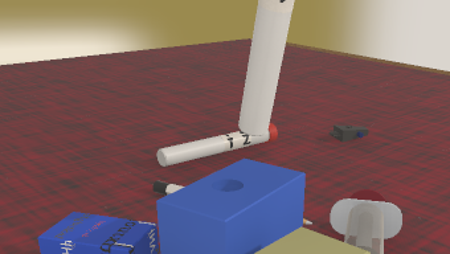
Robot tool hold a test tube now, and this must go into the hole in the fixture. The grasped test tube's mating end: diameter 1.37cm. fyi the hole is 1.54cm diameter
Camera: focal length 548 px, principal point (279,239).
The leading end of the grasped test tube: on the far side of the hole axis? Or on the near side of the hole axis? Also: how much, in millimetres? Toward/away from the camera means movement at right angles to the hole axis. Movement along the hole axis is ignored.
far side, 4 mm

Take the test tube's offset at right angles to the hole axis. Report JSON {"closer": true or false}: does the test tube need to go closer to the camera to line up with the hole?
{"closer": true}

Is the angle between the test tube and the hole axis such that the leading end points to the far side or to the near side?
far side

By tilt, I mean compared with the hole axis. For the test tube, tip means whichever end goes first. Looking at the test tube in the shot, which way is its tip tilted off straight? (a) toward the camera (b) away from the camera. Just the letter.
b

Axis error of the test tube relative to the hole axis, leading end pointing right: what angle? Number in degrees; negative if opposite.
-8

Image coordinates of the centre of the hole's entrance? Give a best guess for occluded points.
(227,185)

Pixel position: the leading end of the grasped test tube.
(252,129)

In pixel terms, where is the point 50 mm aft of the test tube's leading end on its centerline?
(272,21)

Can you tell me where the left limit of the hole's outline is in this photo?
(211,185)

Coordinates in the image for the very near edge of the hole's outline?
(227,191)

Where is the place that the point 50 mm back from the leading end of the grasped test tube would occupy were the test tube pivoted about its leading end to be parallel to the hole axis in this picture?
(253,12)

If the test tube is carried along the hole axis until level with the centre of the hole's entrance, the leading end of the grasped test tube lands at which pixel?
(252,182)
